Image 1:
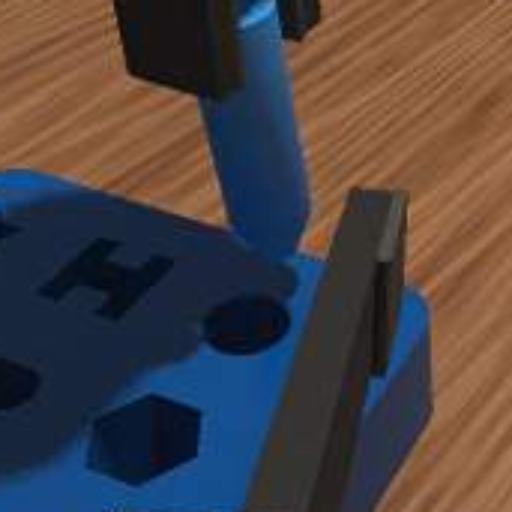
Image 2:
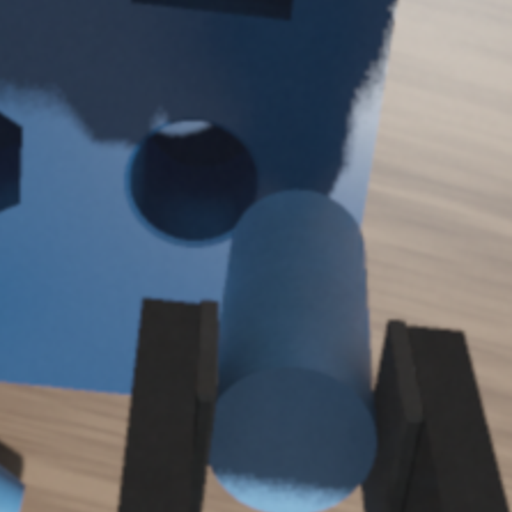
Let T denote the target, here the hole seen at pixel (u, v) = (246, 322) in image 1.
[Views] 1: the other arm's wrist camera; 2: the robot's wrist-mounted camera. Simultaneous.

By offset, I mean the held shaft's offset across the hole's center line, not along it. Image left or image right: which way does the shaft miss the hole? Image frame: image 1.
Image right
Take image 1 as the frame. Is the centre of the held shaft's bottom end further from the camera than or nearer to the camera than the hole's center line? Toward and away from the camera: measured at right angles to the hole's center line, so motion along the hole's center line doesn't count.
Further
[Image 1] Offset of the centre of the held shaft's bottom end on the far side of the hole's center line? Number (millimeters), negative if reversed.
12.1
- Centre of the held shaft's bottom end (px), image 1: (278,248)
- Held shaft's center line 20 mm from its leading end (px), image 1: (263,178)
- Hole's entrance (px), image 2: (193,184)
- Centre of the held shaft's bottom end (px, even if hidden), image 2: (298,222)
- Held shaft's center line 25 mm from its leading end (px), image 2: (295,297)
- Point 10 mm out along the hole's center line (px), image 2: (190,212)
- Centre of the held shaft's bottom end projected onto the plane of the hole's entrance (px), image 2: (297,195)
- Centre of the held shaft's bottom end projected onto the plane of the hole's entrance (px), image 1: (283,279)
